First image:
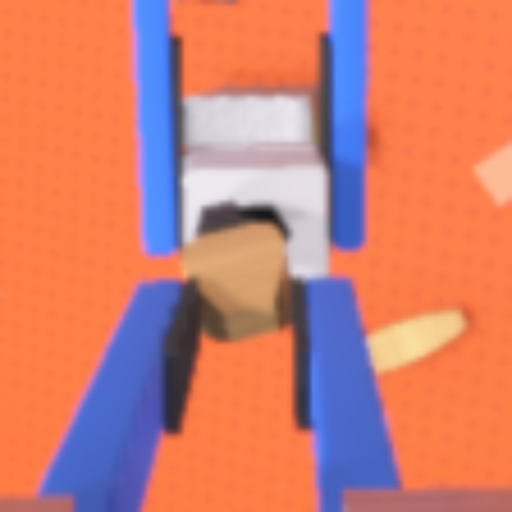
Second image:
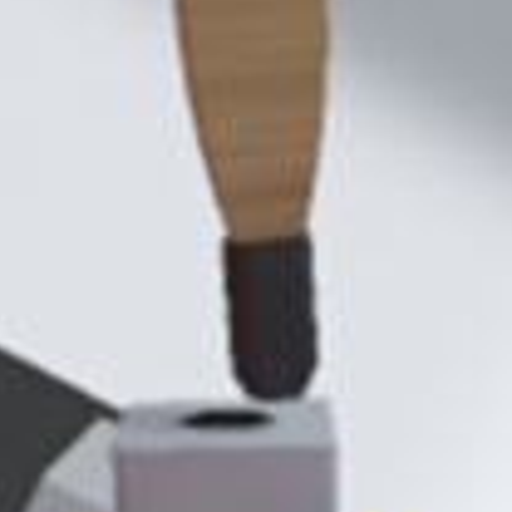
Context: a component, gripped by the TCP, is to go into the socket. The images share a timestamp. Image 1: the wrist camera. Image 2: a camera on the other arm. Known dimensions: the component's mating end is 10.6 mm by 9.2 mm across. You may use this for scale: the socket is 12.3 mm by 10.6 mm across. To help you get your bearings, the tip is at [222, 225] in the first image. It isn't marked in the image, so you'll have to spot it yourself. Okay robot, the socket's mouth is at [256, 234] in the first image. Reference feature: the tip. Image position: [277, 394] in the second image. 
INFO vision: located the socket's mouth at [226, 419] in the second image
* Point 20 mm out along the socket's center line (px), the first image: [261, 266]
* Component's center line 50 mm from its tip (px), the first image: [241, 287]
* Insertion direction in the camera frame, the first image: [-0.05, -0.23, 0.97]
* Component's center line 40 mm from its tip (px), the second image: [250, 29]
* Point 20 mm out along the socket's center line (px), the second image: [220, 244]
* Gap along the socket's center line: 3 mm
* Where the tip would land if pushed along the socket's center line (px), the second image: [278, 423]
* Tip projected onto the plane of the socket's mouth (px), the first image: [222, 220]
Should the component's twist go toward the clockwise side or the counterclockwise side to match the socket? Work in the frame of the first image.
clockwise
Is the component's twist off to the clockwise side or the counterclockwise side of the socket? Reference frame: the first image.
counterclockwise
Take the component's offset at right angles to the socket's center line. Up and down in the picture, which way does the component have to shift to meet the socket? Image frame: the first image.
Down
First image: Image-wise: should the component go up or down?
Down
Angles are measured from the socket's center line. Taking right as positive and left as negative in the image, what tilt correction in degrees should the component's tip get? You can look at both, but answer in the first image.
2°
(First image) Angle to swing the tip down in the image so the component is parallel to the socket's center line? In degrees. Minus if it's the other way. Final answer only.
-5
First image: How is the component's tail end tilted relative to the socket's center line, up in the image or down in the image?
Up
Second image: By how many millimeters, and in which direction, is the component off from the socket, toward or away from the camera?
3 mm toward the camera
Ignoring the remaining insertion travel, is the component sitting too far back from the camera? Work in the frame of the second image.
No.
